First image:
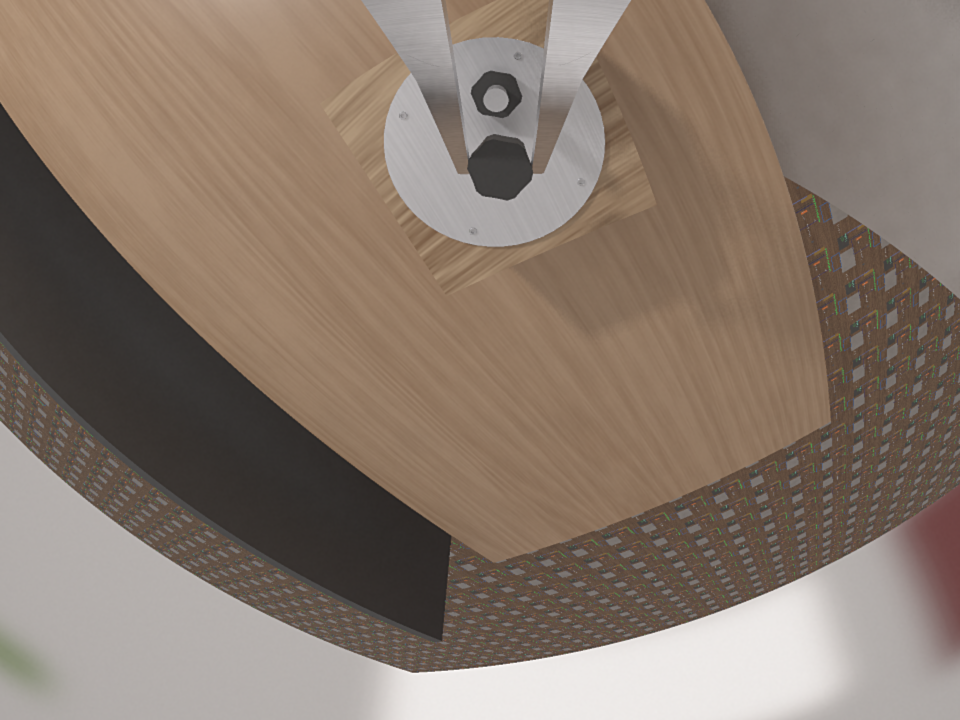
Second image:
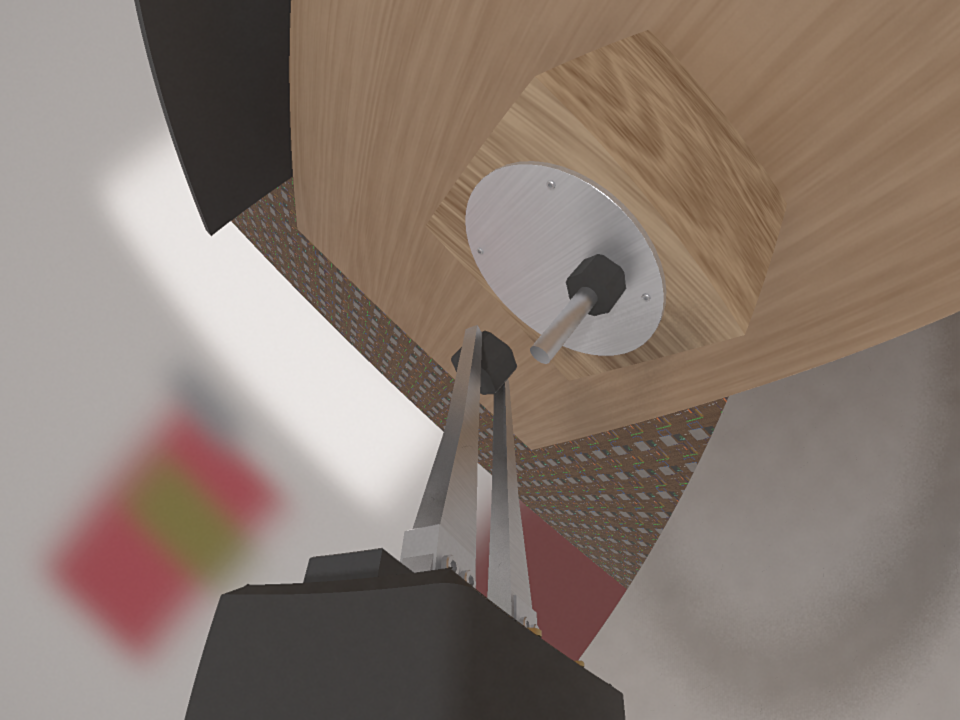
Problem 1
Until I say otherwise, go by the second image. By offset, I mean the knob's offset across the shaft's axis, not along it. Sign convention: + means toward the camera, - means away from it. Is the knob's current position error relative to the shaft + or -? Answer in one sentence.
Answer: The error is -.

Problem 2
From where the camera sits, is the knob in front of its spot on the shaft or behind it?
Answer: behind

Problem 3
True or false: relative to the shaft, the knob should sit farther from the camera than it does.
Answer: False

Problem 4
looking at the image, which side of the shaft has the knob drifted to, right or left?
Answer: left

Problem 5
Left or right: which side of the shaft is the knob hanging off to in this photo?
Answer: left

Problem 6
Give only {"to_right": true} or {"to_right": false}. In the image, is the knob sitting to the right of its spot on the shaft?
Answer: {"to_right": false}
